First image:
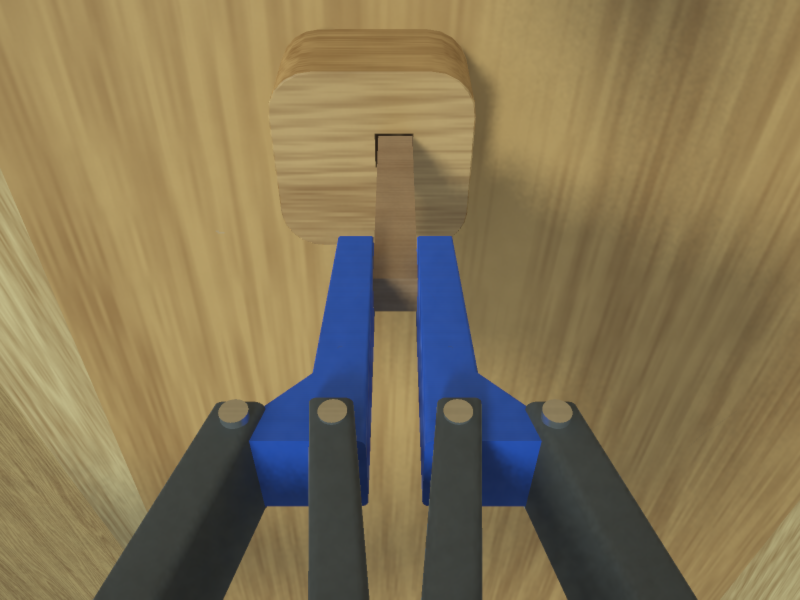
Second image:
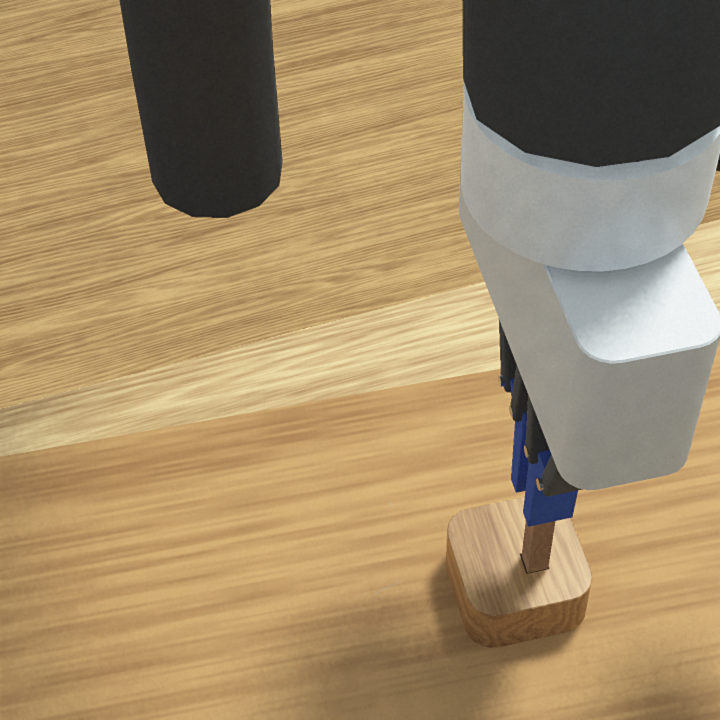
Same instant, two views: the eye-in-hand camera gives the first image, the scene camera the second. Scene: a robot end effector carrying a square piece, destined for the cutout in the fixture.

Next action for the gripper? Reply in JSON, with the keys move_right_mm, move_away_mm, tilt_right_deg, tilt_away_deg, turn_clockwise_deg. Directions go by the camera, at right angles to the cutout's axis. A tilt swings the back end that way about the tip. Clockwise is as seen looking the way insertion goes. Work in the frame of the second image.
{"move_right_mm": -0.2, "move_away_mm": 0.3, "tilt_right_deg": 0, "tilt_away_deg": 0, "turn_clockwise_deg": 0}
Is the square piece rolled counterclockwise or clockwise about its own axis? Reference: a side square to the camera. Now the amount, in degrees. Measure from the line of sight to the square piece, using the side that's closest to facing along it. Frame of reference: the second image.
counterclockwise, 24 degrees
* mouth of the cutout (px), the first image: [393, 150]
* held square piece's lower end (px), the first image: [395, 150]
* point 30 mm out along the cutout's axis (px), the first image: [394, 215]
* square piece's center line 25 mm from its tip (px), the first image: [395, 203]
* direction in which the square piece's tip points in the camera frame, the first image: [0.00, -0.67, 0.74]
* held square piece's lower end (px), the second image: [534, 561]
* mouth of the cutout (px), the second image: [534, 561]
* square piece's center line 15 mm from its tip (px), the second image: [537, 543]
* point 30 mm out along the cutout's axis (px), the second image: [539, 523]
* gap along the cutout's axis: 0.02 cm
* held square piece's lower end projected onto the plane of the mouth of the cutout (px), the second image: [534, 562]
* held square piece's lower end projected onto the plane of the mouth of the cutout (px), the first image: [395, 150]
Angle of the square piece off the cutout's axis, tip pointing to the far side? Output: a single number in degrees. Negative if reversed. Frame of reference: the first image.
0
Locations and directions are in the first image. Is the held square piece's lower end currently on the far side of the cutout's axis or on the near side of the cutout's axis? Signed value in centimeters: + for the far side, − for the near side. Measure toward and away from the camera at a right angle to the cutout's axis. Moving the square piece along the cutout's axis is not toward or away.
0.00
